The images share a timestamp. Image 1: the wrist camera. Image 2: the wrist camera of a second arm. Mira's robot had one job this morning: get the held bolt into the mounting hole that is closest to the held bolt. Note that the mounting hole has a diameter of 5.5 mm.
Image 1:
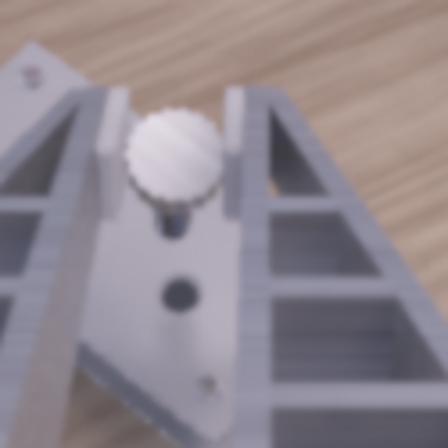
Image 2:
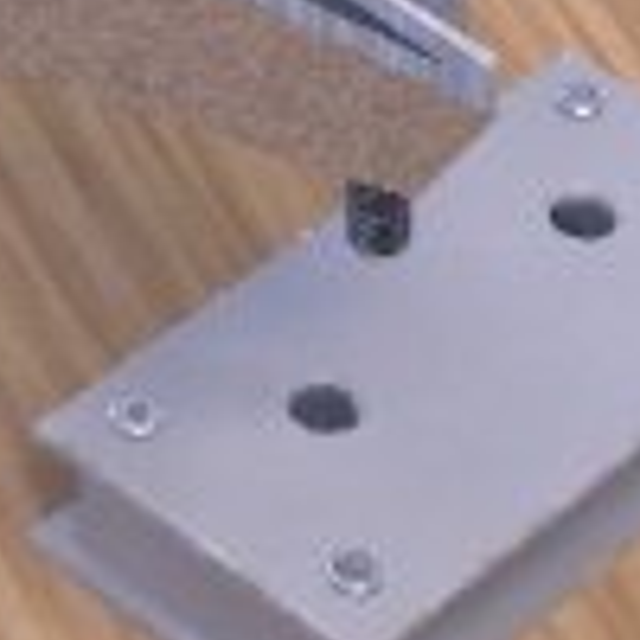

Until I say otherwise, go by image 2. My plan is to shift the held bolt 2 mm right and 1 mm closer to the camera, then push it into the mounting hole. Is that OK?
No. That move goes the wrong way. Swing the held bolt's upper end 6° right and 4° farther from the camera, pivoting on its bottom. Shift the held bolt 2 mm left and 1 mm closer to the camera. Then slide it straight in.
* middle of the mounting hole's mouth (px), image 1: [179, 293]
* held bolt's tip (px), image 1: [172, 224]
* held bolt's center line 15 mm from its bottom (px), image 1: [175, 179]
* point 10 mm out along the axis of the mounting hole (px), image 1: [178, 263]
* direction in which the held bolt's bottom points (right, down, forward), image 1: [-0.09, 0.44, 0.89]
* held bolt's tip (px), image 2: [379, 238]
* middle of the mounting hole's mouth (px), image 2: [324, 402]
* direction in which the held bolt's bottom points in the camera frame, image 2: [0.06, 0.65, 0.76]
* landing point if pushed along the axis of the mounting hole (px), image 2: [355, 399]
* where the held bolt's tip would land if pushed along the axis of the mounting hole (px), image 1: [175, 278]

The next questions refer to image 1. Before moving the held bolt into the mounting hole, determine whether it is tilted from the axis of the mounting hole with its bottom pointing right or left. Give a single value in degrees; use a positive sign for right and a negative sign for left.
-3

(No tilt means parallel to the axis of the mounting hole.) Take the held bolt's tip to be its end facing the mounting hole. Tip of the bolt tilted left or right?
Left
